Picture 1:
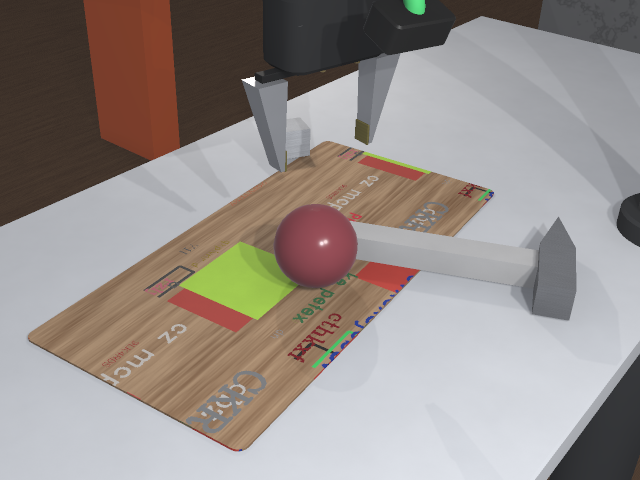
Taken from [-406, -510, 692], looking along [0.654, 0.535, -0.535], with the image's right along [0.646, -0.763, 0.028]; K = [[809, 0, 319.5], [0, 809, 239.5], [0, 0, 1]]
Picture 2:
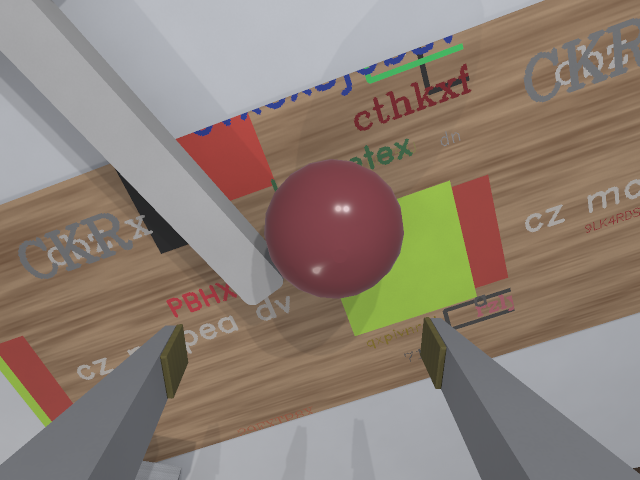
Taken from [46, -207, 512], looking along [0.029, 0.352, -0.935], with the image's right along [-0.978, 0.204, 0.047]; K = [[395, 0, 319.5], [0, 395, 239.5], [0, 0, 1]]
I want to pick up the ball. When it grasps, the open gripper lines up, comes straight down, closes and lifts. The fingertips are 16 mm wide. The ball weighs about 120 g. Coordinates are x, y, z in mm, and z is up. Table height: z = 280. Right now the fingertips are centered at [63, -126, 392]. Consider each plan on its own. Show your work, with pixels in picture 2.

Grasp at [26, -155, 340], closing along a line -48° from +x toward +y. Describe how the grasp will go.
Open fingertips: [294, 147] and [438, 251]
Their height above the table: 60 mm
Way in: clear.
The fingers overlap it by 8 mm from their tips.
They meet a corner or a slope.
That's too steep for friction to hold.
Answer: It slips out of the fingers as they lift.

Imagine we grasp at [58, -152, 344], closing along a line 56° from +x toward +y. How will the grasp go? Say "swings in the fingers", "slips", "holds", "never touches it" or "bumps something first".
Open fingertips: [270, 302] and [337, 136]
Their height above the table: 64 mm
Way in: clear.
The fingers overlap it by 6 mm from their tips.
They meet a corner or a slope.
That's too steep for friction to hold.
Answer: slips

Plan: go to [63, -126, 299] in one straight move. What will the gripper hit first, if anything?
Path of the gripper's tip: [305, 339] to [303, 244]
Height above the table: 112 mm to 19 mm
After 54 mm, a finger hits the ball at [392, 258].
Answer: The ball
